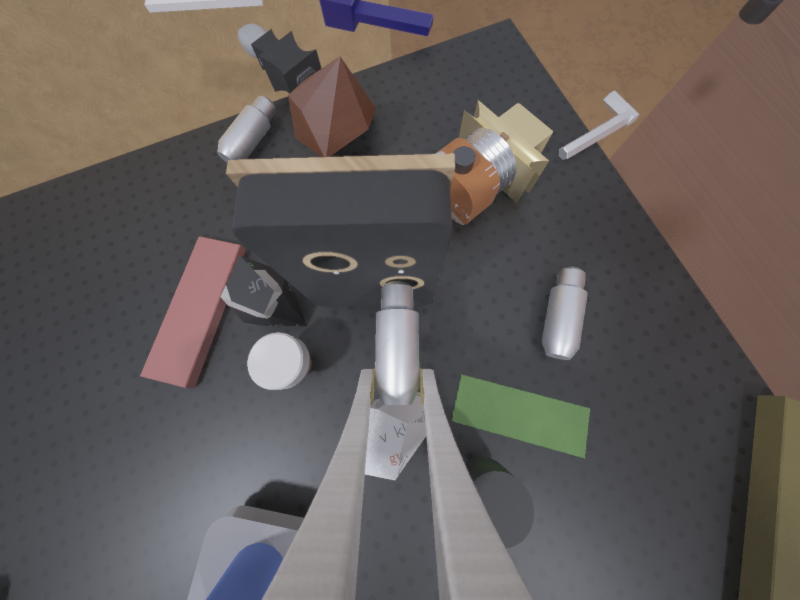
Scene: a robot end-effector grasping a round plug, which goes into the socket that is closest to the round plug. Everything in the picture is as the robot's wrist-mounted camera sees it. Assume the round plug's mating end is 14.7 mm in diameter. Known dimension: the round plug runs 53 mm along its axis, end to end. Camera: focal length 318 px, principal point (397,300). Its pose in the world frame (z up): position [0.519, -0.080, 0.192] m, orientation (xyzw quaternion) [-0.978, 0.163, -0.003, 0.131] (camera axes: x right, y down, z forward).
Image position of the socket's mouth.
(401,283)

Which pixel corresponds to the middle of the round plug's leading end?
(397,284)

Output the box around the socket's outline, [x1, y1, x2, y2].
[385, 278, 418, 288]

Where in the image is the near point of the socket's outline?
(402,278)

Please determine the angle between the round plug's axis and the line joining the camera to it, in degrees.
72

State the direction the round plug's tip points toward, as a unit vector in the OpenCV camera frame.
[0.00, -0.96, 0.27]

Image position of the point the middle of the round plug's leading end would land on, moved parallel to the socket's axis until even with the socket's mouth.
(397,282)

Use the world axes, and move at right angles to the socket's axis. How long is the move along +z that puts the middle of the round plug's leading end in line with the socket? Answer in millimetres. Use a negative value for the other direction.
-1.3

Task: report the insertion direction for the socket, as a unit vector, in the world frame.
[0.32, 0.95, 0.00]

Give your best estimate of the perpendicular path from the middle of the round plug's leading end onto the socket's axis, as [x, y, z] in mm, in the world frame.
[2.1, -0.7, -1.3]

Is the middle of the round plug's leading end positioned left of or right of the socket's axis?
Left

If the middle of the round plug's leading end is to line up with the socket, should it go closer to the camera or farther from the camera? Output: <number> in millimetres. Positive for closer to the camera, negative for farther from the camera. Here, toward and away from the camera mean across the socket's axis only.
-1.2

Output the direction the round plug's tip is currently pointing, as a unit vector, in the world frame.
[0.32, 0.95, -0.01]
